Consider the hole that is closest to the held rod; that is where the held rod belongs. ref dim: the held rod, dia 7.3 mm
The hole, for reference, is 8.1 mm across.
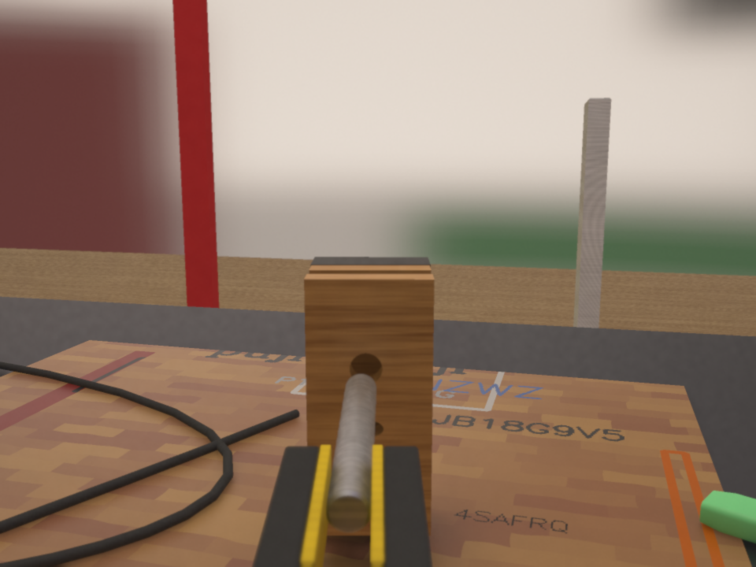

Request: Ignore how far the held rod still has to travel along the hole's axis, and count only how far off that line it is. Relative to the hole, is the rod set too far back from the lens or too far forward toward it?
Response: Too far back from the lens, 2.6 mm.

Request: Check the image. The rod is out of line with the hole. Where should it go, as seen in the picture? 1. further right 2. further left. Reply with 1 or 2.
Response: 1

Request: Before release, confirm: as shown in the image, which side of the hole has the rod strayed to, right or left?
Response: Left
